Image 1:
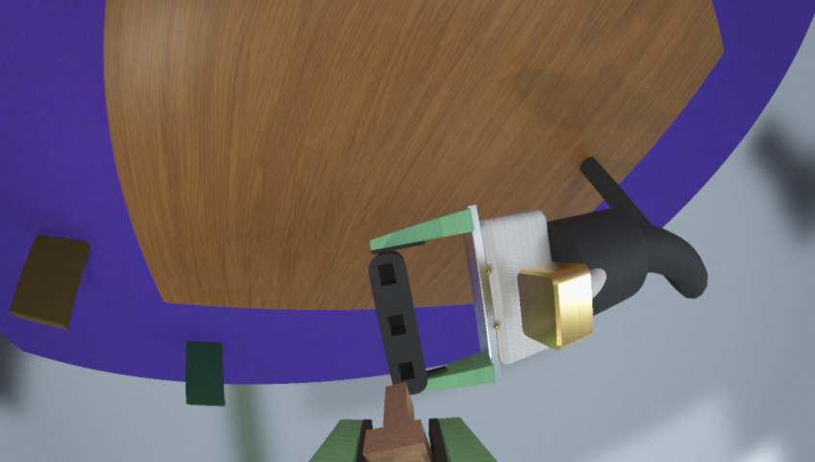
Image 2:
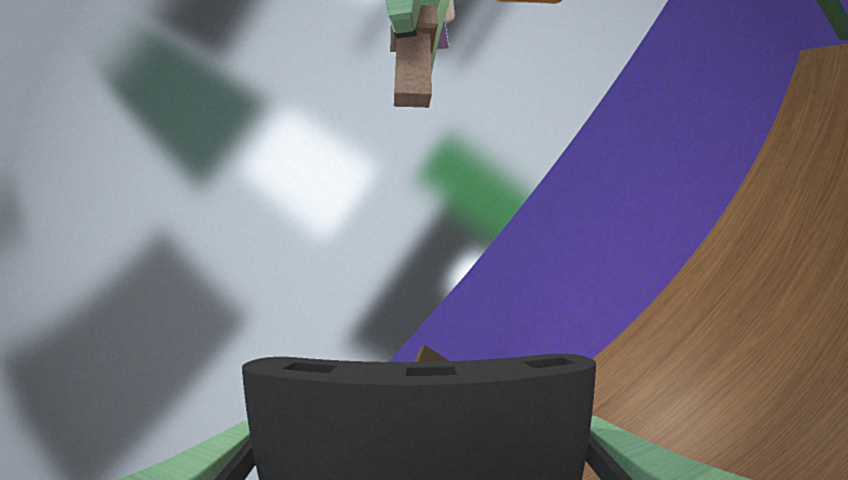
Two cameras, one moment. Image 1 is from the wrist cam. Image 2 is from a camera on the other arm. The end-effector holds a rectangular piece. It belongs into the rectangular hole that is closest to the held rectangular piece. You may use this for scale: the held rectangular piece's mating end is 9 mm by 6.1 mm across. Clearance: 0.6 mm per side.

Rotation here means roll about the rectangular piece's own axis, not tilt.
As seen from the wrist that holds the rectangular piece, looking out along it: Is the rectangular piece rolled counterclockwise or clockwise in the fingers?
counterclockwise
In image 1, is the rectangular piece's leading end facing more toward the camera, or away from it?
away
